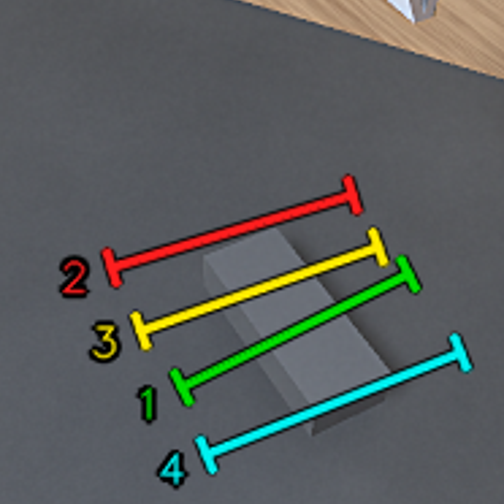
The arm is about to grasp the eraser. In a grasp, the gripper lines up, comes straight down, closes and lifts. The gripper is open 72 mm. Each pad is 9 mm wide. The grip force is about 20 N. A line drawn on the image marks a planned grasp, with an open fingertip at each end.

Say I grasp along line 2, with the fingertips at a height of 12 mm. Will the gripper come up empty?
Yes.
